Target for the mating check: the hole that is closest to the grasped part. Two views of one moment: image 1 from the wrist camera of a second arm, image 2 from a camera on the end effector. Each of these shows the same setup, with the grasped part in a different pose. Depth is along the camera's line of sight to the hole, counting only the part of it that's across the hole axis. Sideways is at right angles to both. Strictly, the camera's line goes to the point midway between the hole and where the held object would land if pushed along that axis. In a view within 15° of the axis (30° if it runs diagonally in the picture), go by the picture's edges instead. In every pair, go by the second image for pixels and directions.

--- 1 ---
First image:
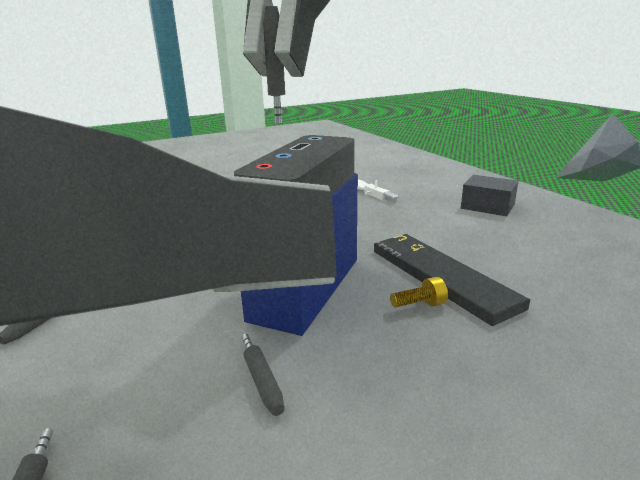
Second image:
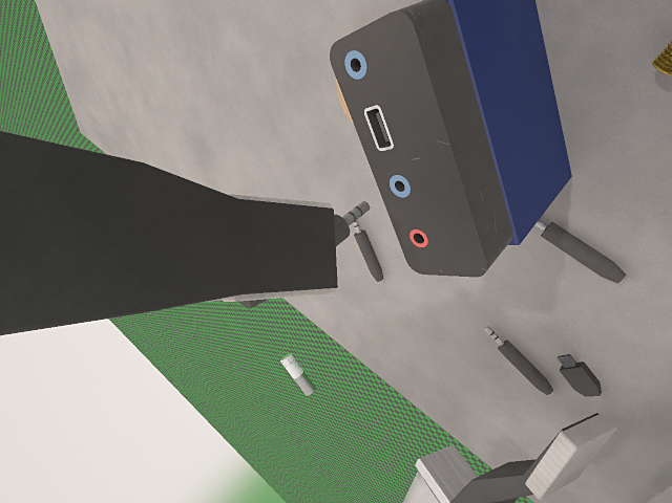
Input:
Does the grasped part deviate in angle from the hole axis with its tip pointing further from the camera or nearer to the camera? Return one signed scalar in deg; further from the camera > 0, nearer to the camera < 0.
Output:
0
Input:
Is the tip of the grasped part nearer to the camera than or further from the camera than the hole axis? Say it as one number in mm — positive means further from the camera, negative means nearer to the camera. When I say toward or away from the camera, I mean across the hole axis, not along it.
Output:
1.7
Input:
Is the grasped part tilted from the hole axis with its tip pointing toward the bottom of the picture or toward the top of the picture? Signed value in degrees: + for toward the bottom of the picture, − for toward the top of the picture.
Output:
0

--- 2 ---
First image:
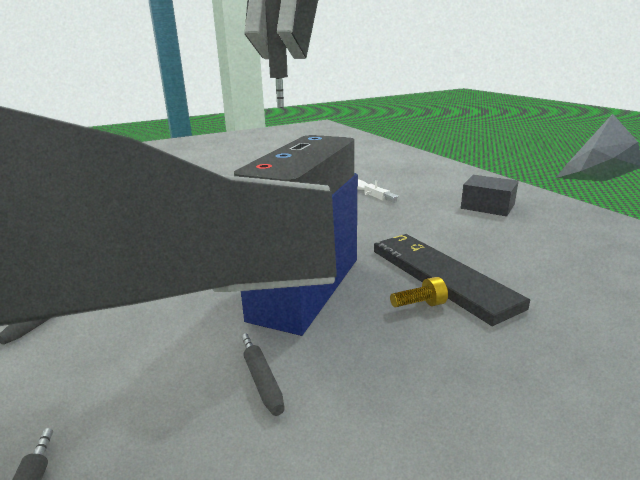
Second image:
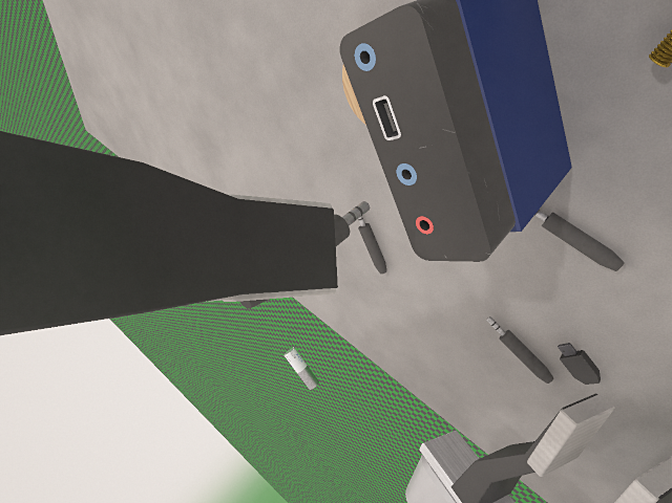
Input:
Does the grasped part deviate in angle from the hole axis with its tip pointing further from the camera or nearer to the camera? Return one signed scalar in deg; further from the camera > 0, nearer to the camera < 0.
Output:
0
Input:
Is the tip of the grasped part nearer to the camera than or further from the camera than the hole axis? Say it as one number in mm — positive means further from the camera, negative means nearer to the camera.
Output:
0.0
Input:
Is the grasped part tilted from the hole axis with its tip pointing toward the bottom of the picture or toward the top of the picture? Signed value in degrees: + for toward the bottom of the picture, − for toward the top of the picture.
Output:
0

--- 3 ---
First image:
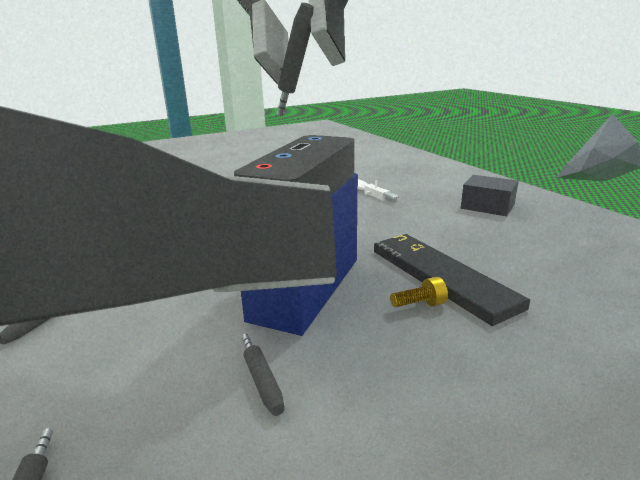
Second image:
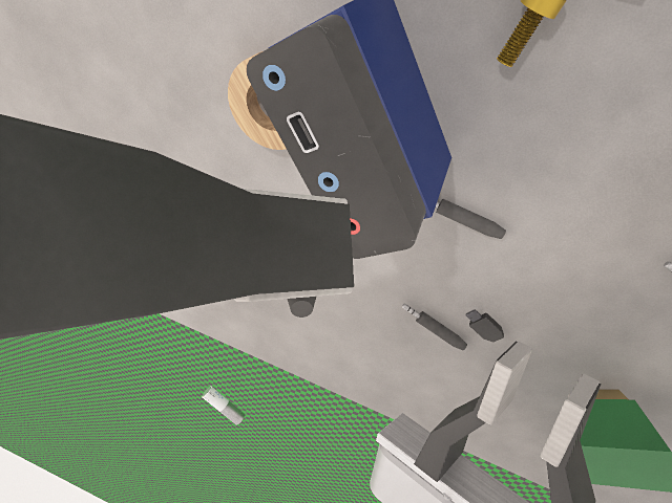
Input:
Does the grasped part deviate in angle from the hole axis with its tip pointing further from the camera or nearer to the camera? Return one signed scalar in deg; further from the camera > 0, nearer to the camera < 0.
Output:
16
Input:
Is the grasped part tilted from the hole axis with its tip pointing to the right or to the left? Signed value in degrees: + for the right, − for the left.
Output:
-18

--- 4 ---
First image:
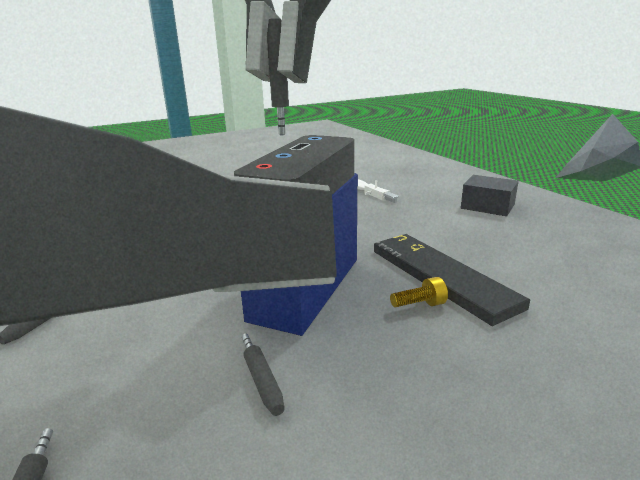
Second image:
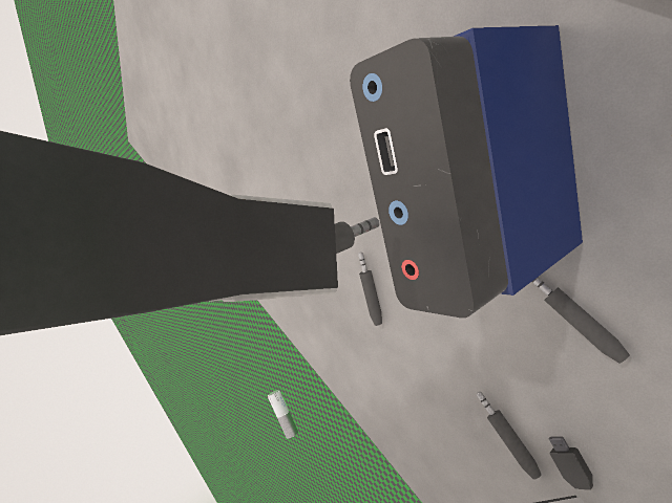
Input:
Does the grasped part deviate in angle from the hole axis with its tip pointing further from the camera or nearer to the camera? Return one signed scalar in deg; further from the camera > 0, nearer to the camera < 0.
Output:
0
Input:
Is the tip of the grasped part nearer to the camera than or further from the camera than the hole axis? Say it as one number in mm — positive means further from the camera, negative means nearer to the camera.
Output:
0.0
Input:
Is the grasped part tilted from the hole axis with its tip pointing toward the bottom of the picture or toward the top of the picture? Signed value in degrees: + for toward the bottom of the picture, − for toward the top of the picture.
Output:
0

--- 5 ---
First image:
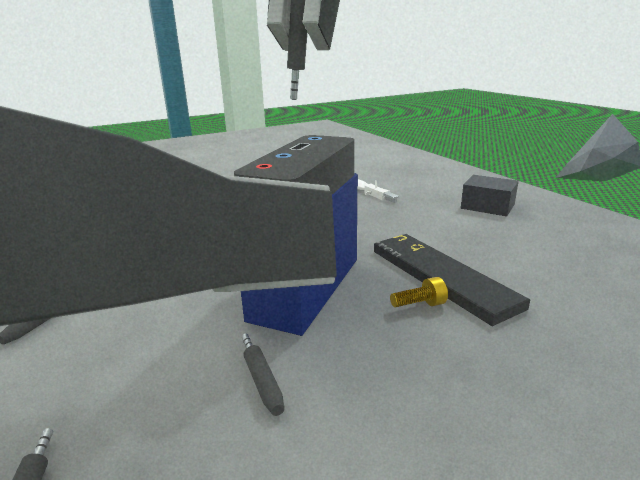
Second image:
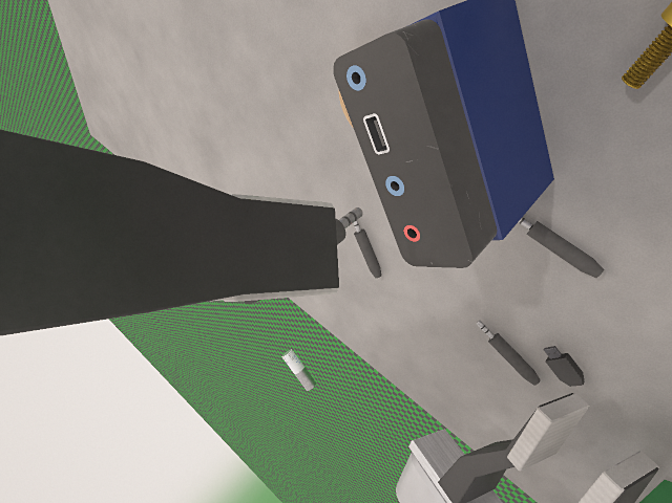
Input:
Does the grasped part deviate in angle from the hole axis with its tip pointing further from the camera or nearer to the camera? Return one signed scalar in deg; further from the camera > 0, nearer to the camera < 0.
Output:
7
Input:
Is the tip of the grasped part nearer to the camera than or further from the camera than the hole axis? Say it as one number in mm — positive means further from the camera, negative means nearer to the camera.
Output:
-6.4
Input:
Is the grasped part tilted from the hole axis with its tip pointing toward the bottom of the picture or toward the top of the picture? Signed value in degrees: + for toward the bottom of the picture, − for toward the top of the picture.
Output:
0
